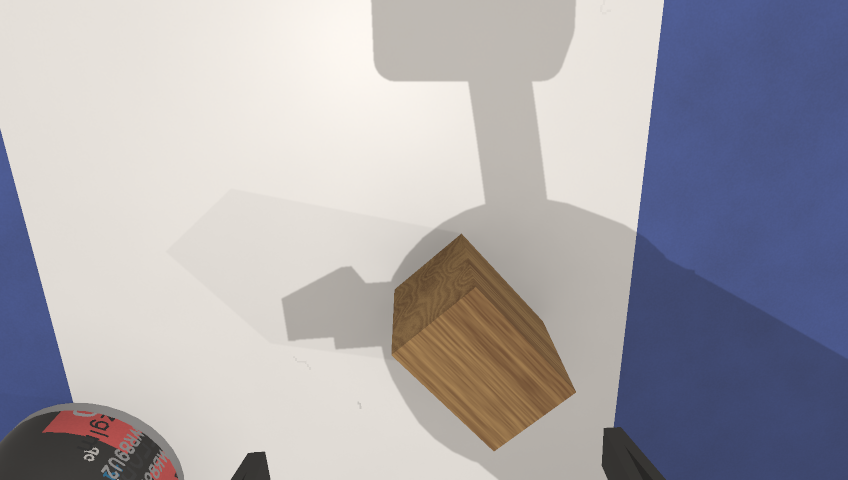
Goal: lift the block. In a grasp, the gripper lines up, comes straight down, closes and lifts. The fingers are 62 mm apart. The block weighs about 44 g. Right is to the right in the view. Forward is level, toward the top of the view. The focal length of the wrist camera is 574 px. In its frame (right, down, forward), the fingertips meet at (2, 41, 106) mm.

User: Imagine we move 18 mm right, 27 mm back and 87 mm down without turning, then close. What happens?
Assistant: It's held firmly, and lifts cleanly.

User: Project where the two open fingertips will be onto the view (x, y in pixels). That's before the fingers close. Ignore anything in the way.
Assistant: (386, 348) and (565, 336)
